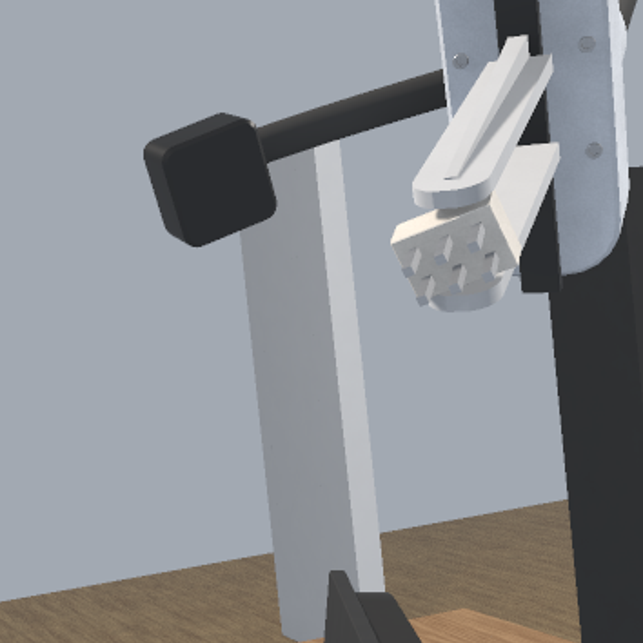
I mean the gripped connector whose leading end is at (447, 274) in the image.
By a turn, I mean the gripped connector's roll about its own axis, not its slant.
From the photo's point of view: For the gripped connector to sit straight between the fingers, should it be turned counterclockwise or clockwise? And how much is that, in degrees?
clockwise, 17 degrees
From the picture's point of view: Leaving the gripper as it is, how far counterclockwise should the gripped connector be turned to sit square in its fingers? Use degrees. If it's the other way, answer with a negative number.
-17
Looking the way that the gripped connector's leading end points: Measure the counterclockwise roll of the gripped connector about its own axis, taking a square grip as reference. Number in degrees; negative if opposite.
-17
